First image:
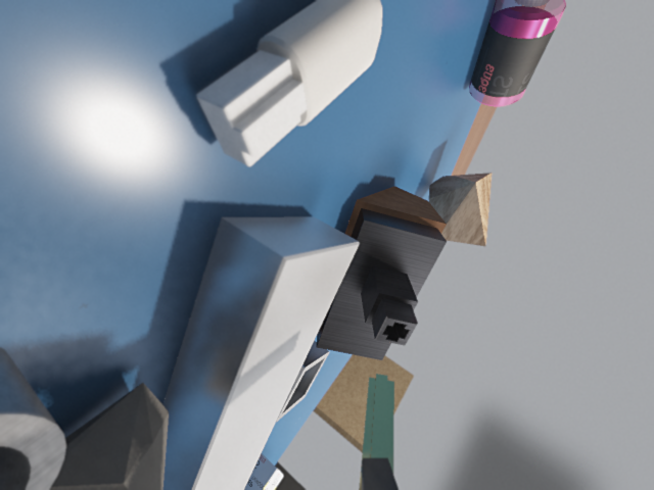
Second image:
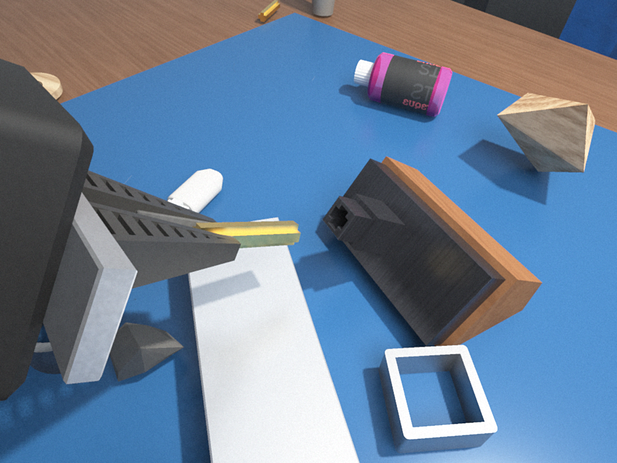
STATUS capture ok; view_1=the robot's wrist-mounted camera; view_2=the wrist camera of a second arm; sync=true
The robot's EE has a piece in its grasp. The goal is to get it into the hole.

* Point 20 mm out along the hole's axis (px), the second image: [300, 209]
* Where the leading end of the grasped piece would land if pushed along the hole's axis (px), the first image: [372, 334]
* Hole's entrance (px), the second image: [338, 217]
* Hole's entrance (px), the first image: [396, 332]

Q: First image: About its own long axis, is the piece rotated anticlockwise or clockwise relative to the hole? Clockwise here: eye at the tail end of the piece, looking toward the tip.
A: Anticlockwise
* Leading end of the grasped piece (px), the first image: [381, 383]
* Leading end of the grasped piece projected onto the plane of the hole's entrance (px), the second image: [331, 239]
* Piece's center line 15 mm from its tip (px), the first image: [378, 430]

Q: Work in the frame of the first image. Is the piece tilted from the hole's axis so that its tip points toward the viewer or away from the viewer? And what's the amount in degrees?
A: 5° away

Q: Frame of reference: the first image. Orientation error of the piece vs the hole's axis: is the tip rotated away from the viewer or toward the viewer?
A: Away
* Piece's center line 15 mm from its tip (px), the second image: [256, 234]
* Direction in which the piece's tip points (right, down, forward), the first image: [0.20, -0.44, 0.88]
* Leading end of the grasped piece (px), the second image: [293, 232]
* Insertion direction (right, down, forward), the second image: [0.69, 0.12, 0.72]

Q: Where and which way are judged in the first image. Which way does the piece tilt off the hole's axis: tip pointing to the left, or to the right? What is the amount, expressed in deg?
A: 10° right

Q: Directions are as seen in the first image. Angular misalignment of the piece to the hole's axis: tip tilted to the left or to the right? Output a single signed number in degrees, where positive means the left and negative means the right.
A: -10
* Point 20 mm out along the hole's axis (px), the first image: [409, 380]
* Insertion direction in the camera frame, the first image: [0.00, -0.49, 0.87]
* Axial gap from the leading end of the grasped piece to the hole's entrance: 20 mm

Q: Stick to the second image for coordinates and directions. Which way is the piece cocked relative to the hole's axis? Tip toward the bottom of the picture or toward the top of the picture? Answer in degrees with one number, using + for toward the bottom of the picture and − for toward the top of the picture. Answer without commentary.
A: -10
